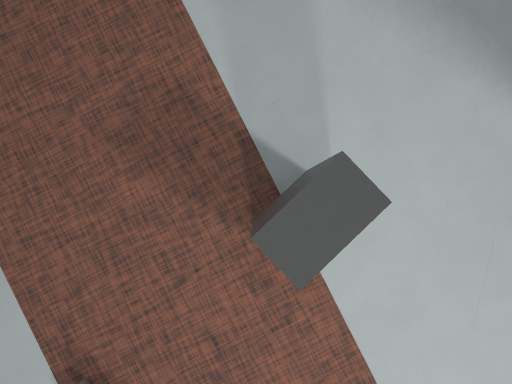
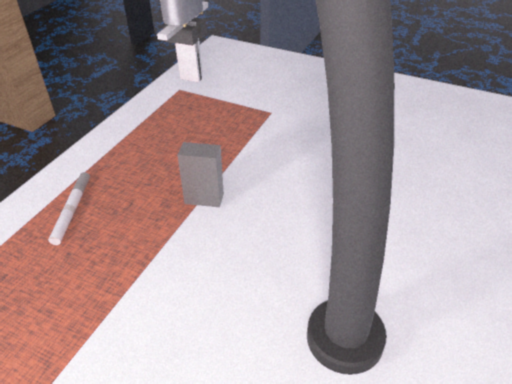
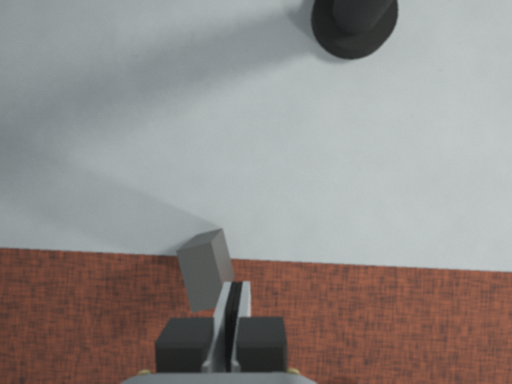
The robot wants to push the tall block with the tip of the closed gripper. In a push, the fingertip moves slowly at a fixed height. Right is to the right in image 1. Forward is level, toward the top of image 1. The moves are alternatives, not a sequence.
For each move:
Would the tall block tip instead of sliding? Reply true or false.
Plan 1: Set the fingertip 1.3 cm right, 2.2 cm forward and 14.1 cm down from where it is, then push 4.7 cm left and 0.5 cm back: true
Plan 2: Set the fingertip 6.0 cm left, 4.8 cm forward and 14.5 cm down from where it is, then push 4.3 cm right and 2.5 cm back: true
